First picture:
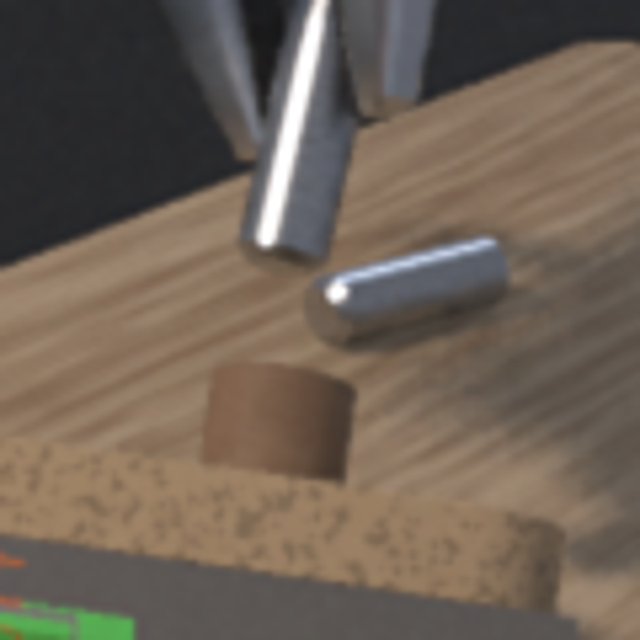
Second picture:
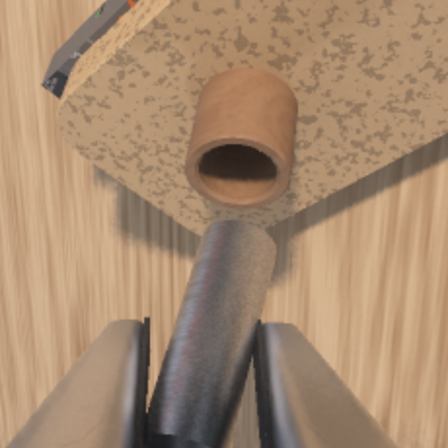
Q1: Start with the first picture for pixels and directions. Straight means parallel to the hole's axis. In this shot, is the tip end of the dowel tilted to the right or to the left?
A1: It's tilted to the left.

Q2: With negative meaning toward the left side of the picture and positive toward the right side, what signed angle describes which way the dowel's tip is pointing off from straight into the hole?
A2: -4°

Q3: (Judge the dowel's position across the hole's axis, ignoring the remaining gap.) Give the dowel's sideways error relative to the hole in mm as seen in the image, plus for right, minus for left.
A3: -2.5 mm

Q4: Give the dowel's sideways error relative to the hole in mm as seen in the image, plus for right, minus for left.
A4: -2.5 mm

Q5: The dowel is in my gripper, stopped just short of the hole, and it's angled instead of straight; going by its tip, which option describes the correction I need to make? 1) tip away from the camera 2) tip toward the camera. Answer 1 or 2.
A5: 2

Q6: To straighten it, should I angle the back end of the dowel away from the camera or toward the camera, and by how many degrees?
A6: Away from the camera, 4 degrees
